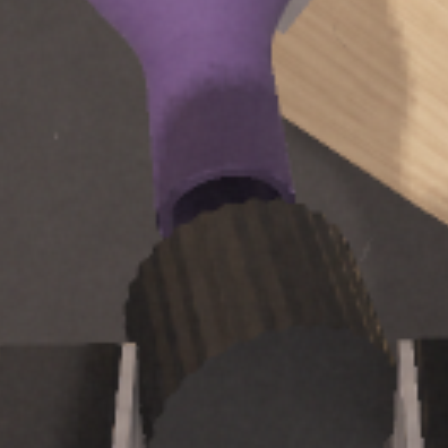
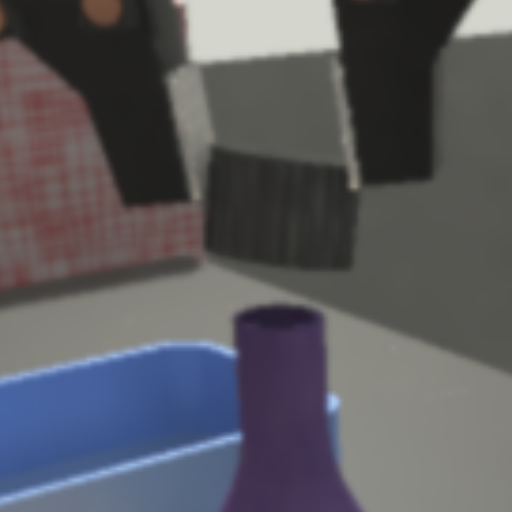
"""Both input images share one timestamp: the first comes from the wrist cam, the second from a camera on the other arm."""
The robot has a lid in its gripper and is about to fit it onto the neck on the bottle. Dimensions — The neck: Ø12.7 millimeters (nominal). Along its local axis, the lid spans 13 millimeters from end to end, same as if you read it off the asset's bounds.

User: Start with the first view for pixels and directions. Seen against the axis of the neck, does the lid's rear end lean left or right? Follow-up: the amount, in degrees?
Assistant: 7° right
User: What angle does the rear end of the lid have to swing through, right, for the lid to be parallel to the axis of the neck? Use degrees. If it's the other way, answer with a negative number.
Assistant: -7
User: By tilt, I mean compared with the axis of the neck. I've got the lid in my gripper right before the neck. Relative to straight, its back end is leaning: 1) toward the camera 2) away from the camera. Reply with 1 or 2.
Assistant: 1
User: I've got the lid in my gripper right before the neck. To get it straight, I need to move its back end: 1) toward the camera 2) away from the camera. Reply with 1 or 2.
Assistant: 2
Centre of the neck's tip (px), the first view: (227,214)
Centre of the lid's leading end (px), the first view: (241,293)
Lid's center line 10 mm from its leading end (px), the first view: (268,389)
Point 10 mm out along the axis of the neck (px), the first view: (239,315)
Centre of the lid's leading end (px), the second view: (278,258)
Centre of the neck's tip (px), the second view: (278,316)
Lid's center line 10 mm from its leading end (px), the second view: (284,181)
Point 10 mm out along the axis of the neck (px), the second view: (274,243)
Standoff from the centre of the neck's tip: 8.0 mm
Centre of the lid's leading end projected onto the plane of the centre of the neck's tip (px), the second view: (281,316)
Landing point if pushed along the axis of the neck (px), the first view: (231,214)
